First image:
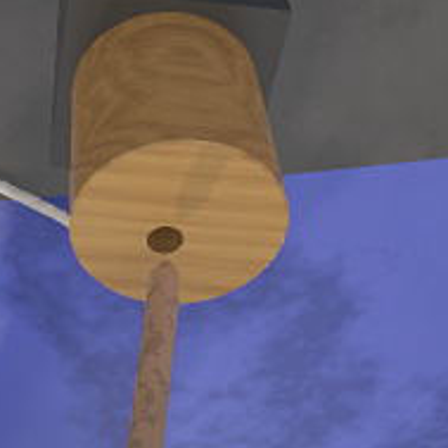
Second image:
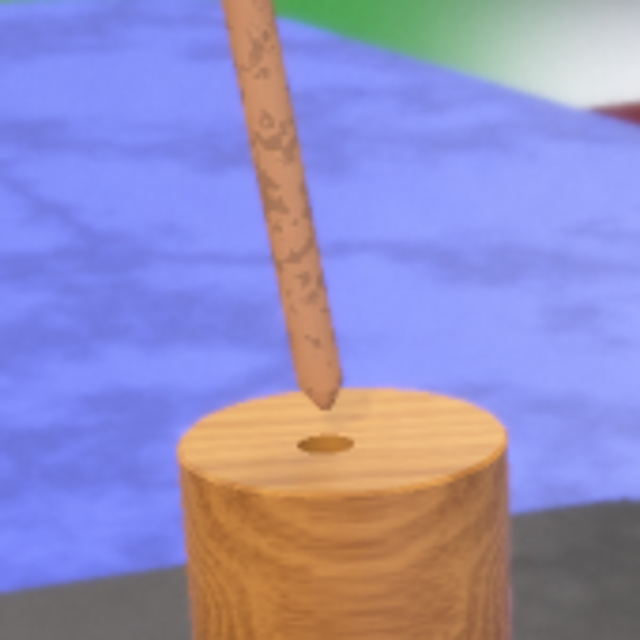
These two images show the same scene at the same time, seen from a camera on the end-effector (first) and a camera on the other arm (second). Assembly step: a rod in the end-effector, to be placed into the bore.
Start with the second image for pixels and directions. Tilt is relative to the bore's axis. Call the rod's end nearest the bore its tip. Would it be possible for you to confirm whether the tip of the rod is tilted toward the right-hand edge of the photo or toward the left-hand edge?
It is tilted toward the right-hand edge.
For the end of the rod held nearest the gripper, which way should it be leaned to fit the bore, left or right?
right
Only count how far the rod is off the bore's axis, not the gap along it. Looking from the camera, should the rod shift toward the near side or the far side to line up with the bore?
Far side
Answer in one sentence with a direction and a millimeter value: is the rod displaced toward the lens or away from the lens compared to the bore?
It is displaced 1 mm toward the lens.
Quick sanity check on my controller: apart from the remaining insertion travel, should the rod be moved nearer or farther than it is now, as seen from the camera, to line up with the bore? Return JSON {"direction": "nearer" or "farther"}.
{"direction": "farther"}
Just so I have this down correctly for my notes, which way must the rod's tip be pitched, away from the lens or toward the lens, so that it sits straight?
Toward
